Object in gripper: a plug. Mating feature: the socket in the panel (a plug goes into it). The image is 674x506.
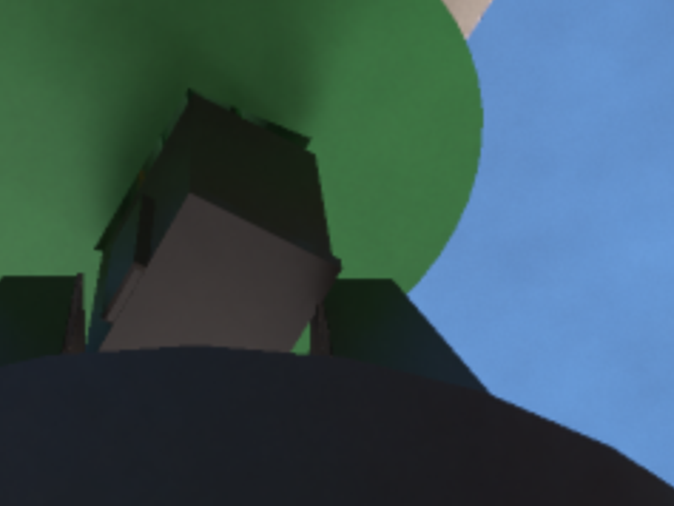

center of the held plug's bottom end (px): (207, 204)
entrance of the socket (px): (202, 194)
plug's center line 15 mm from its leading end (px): (206, 265)
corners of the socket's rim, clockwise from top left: (188, 87), (312, 138), (214, 292), (93, 249)
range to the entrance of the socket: 16.2 cm
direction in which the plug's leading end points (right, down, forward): [0.00, -0.31, 0.95]
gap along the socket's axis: 2 mm
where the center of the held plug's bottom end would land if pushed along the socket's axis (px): (203, 192)
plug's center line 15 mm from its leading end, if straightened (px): (232, 288)
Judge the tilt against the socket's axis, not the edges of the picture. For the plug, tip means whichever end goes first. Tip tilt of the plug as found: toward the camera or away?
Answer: As found, the tip is tilted 12° away from the camera.
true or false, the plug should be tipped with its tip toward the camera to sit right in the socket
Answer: true
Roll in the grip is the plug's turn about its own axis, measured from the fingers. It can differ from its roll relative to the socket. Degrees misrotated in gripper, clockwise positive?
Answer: +28°
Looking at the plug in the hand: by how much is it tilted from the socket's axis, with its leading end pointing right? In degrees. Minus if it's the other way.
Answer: +7
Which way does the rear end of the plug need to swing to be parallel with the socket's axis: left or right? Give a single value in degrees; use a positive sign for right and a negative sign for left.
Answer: +7
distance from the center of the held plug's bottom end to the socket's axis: 0 mm
